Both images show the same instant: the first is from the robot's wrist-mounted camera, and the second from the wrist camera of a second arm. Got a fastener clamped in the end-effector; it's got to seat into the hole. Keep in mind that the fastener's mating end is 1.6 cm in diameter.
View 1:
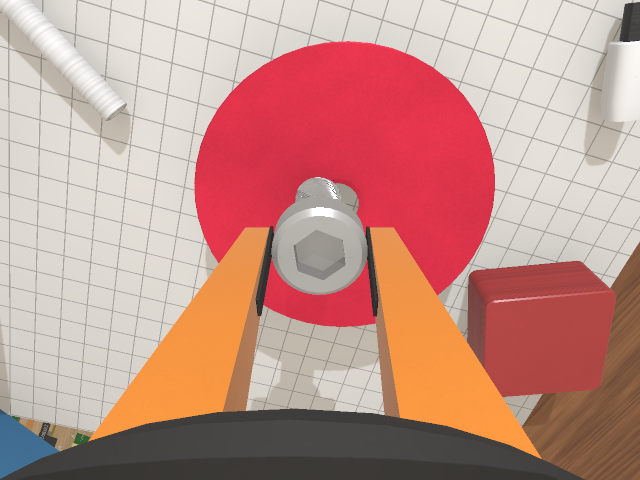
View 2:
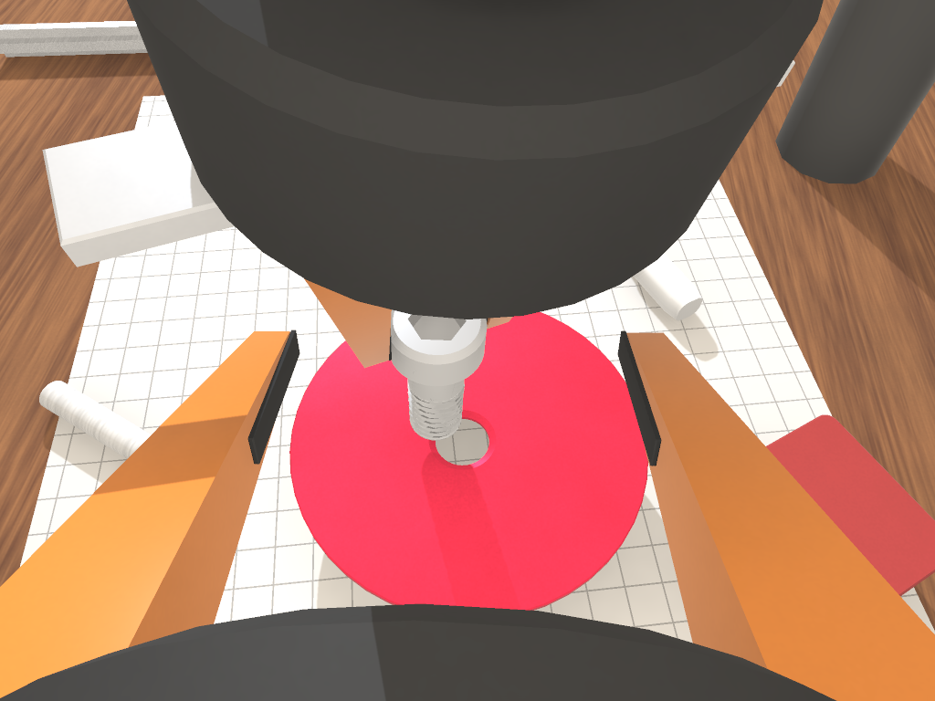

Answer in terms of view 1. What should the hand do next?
Shift the fastener 7 mm right and 5 mm to the far side. Then slide it straight in.
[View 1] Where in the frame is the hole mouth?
(336, 205)
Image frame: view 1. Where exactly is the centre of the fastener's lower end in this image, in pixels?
(318, 198)
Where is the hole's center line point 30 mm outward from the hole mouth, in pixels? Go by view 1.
(337, 240)
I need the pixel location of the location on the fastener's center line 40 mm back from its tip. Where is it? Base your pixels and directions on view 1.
(319, 245)
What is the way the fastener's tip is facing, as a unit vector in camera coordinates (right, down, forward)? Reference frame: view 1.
[-0.03, -0.40, 0.92]
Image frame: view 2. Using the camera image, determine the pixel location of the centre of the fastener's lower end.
(435, 418)
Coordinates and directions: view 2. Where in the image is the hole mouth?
(462, 438)
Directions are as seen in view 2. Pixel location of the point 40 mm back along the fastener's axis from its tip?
(436, 335)
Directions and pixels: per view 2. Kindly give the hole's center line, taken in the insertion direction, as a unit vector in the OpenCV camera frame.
[-0.02, 0.58, 0.82]
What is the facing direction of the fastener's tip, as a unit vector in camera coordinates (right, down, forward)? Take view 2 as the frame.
[-0.04, 0.61, 0.79]
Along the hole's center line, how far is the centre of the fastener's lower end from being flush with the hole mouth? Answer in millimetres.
8 mm
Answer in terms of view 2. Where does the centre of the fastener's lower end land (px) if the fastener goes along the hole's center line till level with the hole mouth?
(436, 430)
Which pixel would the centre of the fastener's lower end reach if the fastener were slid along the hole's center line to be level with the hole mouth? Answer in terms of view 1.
(318, 191)
